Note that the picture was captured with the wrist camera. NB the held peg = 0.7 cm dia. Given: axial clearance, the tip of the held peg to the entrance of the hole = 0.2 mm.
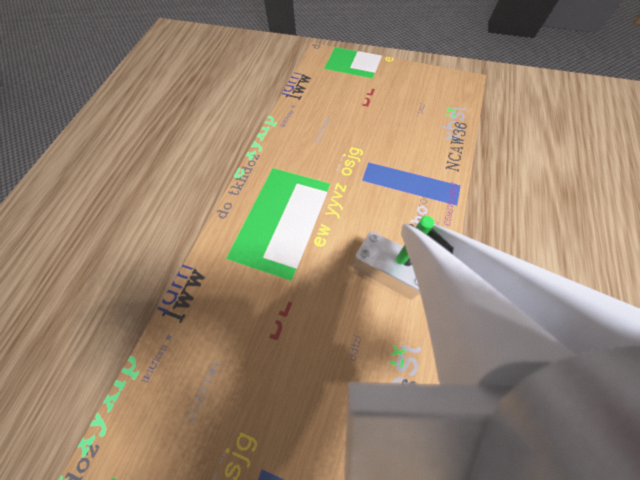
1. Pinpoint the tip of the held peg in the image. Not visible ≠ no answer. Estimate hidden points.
[400, 260]
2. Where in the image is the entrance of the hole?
[407, 261]
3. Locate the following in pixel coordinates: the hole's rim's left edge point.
[401, 261]
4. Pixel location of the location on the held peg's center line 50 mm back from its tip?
[422, 228]
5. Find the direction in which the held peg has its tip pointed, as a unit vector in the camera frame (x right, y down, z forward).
[0.03, 0.41, 0.91]
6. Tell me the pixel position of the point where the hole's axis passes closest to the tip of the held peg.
[407, 261]
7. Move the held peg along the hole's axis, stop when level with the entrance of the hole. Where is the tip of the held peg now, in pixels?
[400, 260]
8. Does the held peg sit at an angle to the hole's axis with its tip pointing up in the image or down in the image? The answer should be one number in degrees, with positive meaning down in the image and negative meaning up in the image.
0.0
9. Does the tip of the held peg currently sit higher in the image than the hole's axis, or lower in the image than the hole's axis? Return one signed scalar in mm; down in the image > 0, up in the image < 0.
-1
